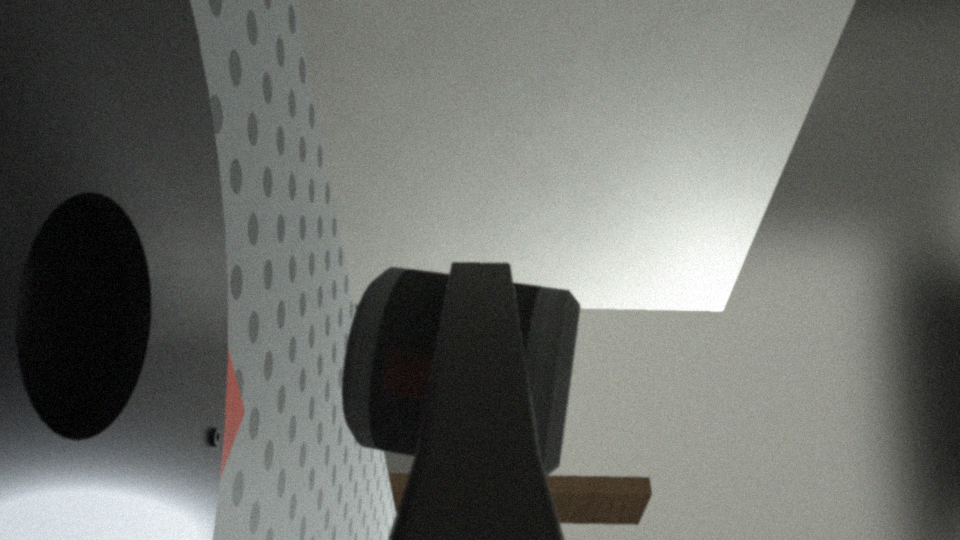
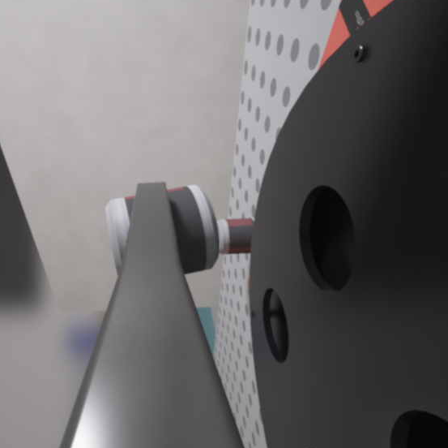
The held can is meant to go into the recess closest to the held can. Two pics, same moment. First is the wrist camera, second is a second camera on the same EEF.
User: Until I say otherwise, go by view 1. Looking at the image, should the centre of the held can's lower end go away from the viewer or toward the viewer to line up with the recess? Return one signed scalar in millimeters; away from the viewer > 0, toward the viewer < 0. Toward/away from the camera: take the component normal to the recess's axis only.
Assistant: -6.3

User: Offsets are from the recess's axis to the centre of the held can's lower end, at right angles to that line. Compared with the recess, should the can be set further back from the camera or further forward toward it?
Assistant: Further forward

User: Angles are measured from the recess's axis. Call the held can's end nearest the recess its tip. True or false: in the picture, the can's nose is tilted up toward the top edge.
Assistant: True

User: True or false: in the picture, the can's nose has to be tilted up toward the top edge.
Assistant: False

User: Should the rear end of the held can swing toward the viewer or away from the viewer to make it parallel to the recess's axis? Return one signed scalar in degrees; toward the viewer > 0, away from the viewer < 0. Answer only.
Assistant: -8

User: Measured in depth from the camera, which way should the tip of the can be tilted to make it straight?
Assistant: Toward the camera
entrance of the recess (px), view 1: x=95, y=314
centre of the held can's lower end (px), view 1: x=369, y=354
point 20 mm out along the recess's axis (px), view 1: x=229, y=317
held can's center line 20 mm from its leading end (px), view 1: x=494, y=373
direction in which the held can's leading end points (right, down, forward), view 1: [-0.98, -0.13, 0.15]
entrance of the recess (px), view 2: x=322, y=238
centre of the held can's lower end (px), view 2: x=206, y=225
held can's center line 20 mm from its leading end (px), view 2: x=147, y=237
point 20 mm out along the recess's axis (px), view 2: x=263, y=241
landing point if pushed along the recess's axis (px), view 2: x=329, y=220
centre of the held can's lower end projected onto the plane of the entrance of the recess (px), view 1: x=114, y=350
